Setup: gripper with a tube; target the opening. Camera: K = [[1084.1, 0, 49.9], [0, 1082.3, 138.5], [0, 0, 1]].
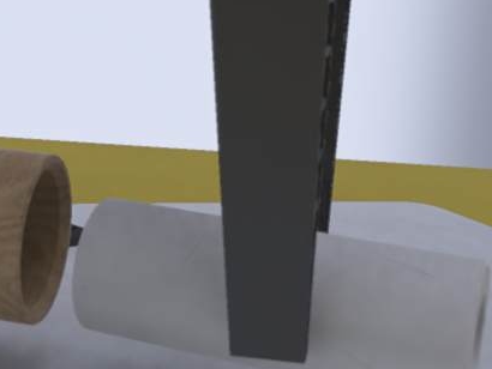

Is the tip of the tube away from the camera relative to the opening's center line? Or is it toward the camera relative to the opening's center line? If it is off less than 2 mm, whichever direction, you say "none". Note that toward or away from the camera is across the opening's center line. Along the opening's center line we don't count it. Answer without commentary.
none

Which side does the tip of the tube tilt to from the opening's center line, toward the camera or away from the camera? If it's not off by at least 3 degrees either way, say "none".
away

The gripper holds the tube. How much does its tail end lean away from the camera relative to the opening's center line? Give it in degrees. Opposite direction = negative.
-9

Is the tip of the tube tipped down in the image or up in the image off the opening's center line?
up

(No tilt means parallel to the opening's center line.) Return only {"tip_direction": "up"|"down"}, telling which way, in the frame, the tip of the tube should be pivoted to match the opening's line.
{"tip_direction": "down"}
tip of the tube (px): [101, 263]
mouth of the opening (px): [46, 239]
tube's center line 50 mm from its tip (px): [329, 308]
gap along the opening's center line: 13.0 mm
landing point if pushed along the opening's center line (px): [45, 255]
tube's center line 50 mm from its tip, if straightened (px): [335, 296]
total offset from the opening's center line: 3.7 mm
